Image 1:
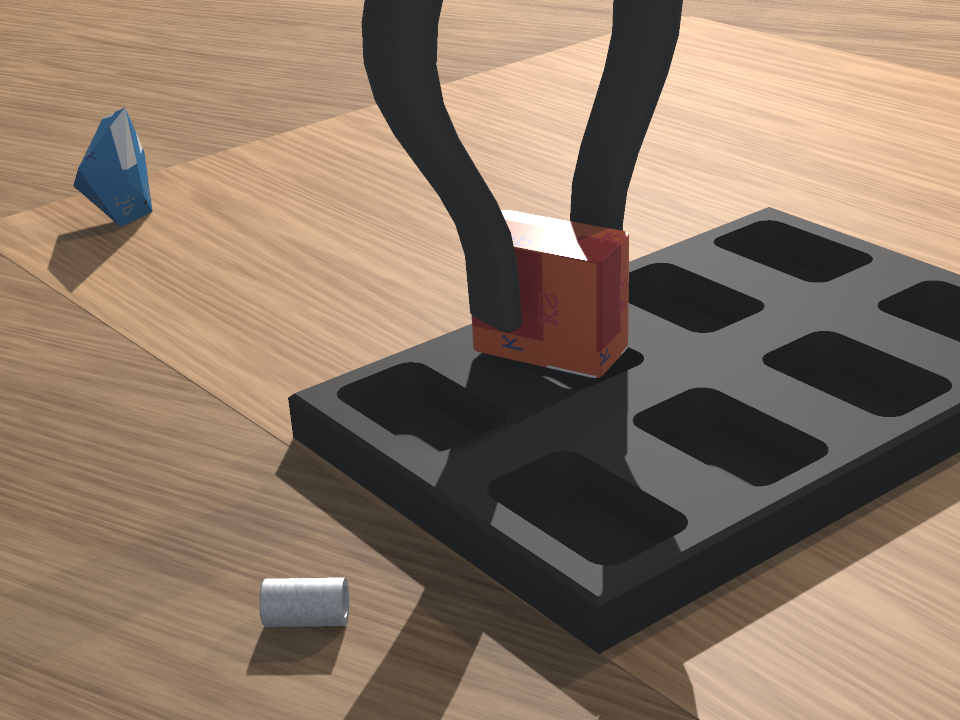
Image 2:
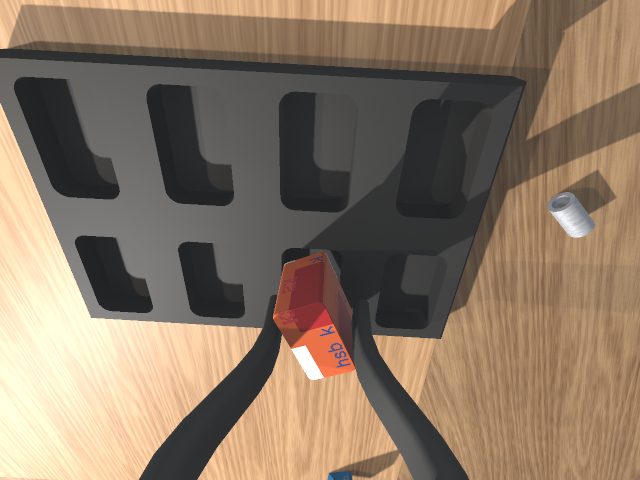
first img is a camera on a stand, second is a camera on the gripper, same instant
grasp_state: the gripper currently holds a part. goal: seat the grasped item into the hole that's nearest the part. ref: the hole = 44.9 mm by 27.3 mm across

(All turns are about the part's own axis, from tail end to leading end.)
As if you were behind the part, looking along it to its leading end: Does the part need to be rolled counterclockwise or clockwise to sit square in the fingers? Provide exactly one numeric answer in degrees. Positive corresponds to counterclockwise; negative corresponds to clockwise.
-24

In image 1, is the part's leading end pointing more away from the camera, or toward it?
Away

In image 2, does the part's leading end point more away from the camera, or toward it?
Away

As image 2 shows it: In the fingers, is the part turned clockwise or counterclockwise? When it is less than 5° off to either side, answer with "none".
Counterclockwise
